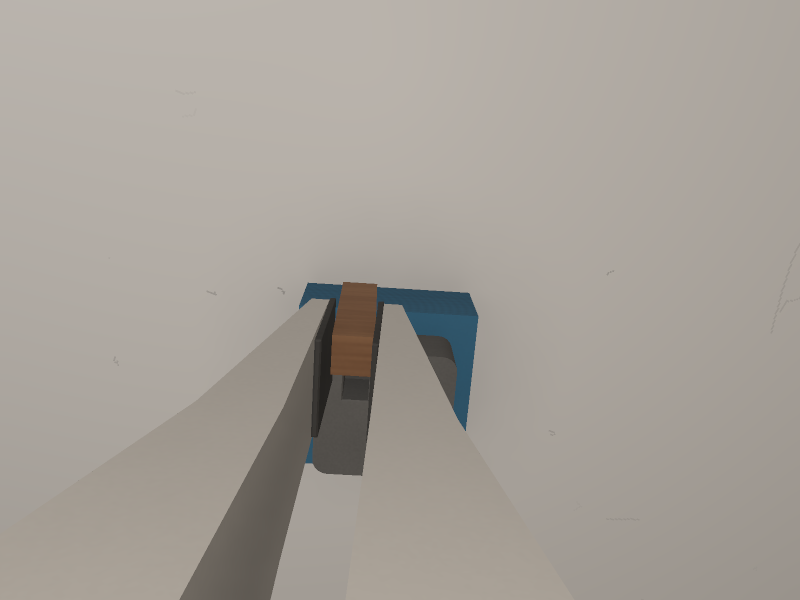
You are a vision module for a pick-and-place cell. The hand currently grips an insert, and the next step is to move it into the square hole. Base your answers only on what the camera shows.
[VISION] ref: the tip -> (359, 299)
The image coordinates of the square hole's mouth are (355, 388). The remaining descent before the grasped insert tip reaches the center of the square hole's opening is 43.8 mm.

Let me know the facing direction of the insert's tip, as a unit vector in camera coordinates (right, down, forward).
[-0.01, -0.30, 0.96]
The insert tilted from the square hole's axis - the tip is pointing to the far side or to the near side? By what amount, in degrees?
0°
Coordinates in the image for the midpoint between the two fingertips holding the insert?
(354, 341)
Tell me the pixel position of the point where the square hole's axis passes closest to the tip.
(348, 464)
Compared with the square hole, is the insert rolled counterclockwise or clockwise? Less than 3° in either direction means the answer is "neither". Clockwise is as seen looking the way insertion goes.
neither
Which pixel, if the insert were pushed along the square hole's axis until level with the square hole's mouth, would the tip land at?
(364, 253)
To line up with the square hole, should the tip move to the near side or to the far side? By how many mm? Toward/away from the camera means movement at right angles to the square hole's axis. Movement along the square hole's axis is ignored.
42.7 mm to the far side
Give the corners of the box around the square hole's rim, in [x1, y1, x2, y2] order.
[342, 376, 369, 401]
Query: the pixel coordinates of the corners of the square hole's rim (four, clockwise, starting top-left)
(343, 376), (369, 377), (367, 401), (342, 399)
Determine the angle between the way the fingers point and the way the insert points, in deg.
2
